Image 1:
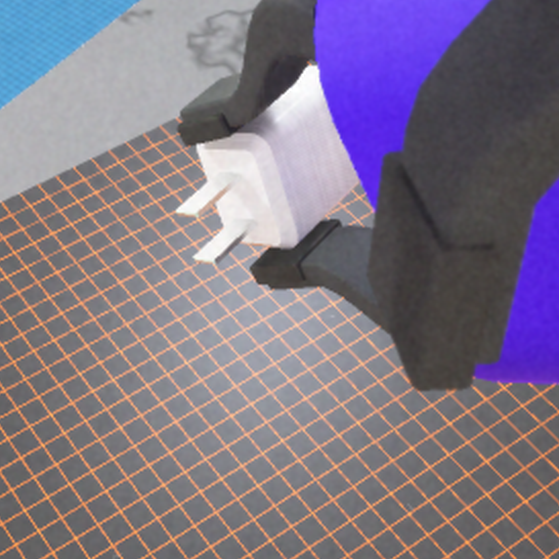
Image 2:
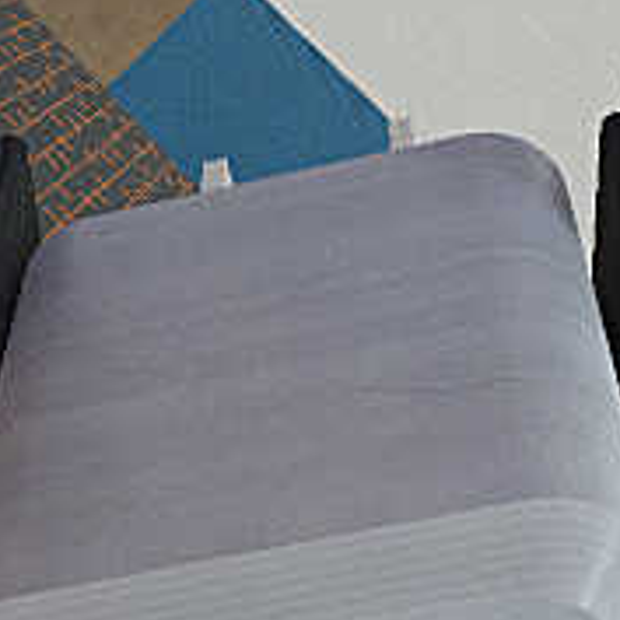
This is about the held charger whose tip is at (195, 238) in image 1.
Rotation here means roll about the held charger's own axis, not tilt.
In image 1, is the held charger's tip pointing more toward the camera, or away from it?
toward
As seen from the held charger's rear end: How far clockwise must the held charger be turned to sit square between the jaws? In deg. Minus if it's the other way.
11
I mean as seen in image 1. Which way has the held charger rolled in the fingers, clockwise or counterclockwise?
clockwise
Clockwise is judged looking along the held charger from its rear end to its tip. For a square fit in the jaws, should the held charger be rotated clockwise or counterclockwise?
clockwise
